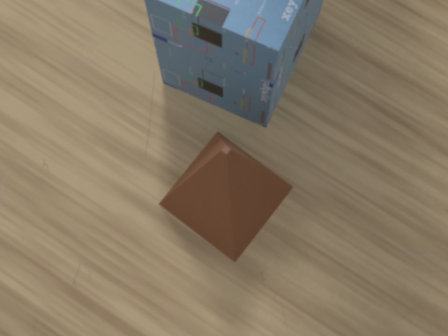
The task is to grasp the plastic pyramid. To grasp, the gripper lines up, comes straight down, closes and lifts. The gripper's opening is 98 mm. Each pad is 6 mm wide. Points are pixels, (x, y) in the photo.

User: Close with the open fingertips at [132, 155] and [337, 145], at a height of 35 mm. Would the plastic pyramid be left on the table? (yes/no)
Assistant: yes
